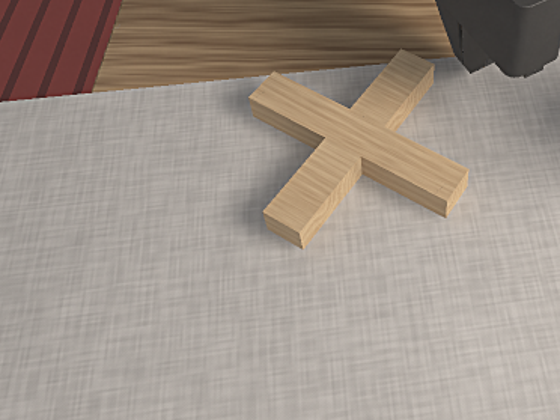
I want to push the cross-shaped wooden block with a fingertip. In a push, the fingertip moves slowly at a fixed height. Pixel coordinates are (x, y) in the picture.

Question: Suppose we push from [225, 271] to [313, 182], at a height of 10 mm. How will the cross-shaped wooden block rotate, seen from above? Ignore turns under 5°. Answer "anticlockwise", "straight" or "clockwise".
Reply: straight
